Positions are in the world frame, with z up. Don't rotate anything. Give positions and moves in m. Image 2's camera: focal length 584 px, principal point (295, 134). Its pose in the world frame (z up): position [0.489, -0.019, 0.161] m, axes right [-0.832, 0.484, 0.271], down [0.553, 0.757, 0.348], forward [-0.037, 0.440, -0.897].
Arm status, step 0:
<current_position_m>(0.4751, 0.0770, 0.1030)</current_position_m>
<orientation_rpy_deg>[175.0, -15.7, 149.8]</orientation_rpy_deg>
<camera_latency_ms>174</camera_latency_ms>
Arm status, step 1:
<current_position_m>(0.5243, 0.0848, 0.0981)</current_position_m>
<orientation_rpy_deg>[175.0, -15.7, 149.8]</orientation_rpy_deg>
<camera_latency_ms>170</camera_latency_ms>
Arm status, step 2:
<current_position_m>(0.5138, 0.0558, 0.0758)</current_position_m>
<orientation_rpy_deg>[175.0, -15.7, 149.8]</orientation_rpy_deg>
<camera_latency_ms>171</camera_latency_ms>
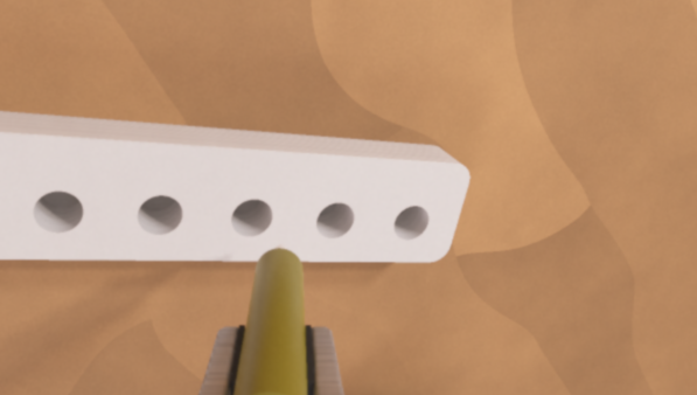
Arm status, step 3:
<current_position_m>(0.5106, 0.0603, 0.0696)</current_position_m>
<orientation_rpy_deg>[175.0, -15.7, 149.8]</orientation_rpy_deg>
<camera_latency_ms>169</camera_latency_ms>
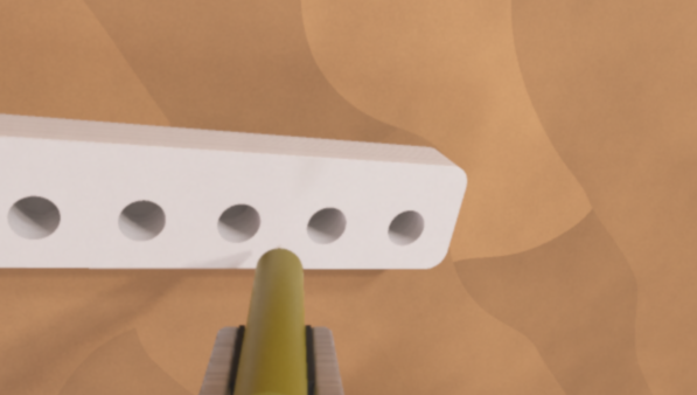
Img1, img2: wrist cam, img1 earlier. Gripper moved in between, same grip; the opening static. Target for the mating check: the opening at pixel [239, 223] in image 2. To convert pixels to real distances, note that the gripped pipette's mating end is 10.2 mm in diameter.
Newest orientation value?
[175.0, -15.7, 149.8]
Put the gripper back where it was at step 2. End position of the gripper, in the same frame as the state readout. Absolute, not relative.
(0.5138, 0.0558, 0.0758)
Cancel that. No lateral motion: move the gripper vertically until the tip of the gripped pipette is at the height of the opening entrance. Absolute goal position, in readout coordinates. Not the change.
(0.5106, 0.0603, 0.0607)
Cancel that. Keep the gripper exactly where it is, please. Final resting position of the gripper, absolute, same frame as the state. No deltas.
(0.5106, 0.0603, 0.0696)
